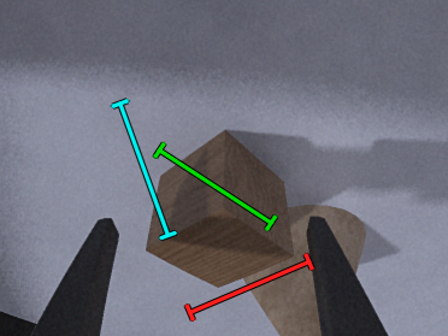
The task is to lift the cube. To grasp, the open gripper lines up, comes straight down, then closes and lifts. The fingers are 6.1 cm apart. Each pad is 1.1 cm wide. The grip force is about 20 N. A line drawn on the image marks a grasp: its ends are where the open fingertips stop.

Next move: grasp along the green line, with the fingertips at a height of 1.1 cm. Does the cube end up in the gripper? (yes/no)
yes
